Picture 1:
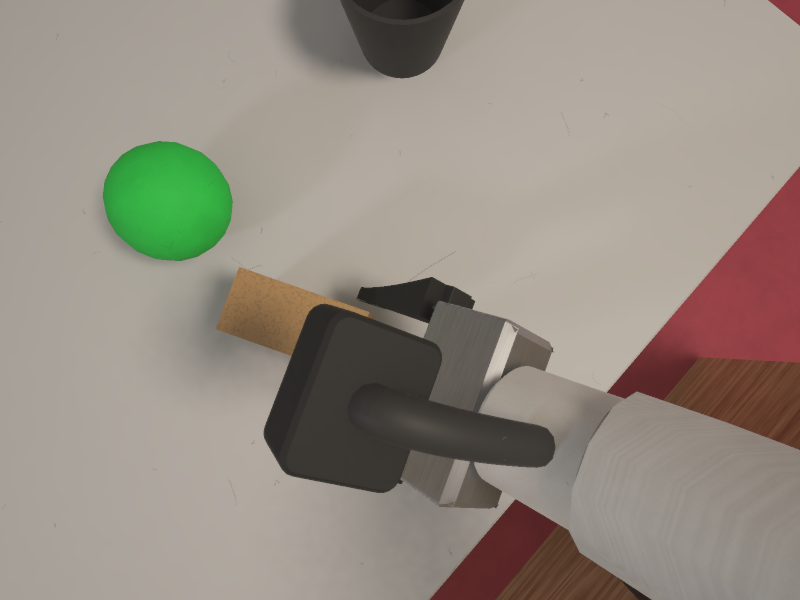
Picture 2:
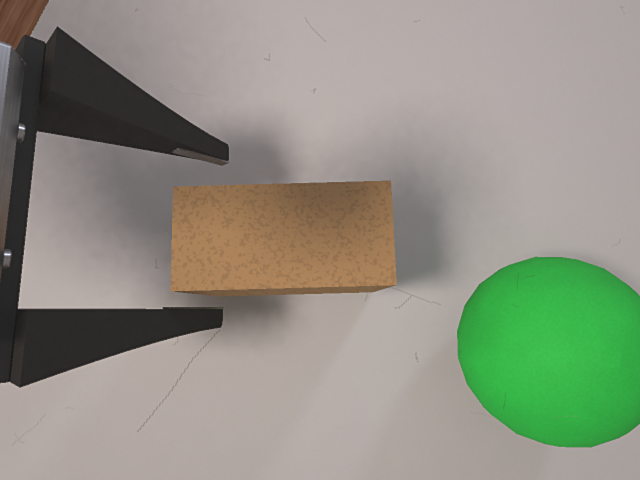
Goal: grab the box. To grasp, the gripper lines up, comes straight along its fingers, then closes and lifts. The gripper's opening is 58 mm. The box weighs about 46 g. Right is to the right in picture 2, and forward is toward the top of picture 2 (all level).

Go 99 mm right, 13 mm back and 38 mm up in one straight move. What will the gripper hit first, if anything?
Nothing
